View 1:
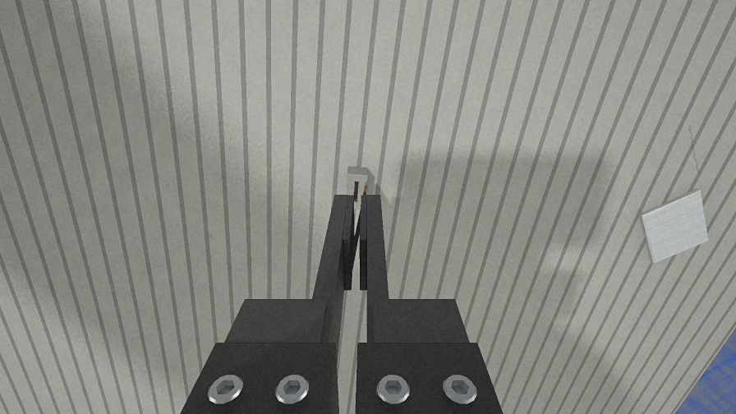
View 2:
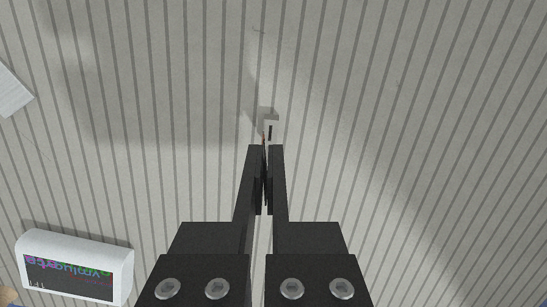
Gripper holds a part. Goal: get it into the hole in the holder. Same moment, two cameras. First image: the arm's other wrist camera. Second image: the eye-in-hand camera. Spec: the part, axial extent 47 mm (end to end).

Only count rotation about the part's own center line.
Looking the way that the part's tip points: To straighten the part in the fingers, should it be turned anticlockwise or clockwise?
anticlockwise

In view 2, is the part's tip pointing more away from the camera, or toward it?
away

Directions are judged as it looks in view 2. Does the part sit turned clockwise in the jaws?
yes
